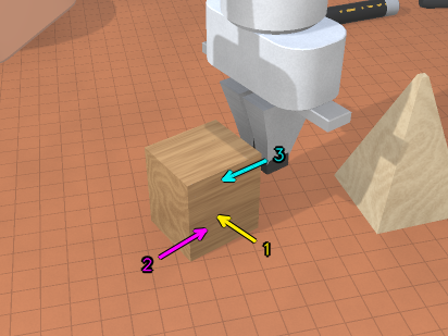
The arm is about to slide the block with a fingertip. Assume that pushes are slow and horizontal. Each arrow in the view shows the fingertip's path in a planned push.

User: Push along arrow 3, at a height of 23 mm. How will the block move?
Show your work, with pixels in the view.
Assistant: The push goes from (265, 160) to (224, 179).
In the view, it goes mostly left.
The center of mass is at (203, 188).
The push's line passes through the center of mass.
Pushing left, through the center of mass, slides it with almost no turn.
Answer: It slides along with almost no turn.
